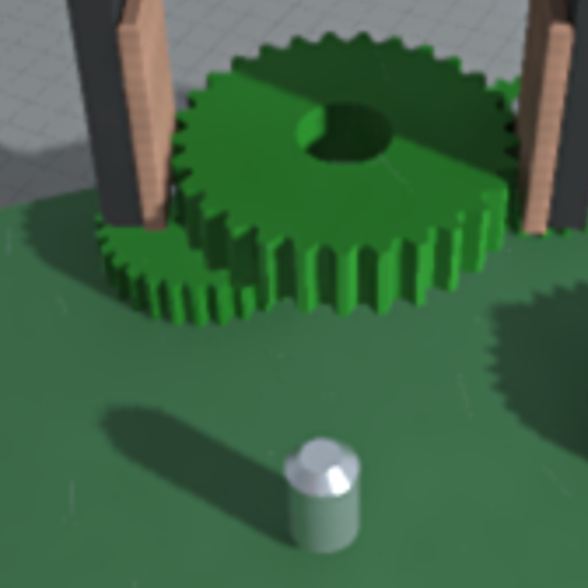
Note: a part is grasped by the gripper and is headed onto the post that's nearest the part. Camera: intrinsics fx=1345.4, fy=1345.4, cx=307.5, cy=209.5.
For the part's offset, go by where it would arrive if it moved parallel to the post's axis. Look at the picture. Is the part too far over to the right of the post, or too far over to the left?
right
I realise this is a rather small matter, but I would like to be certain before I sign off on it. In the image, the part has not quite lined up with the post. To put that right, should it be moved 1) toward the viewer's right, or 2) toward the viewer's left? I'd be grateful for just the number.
2
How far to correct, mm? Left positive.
3.6 mm
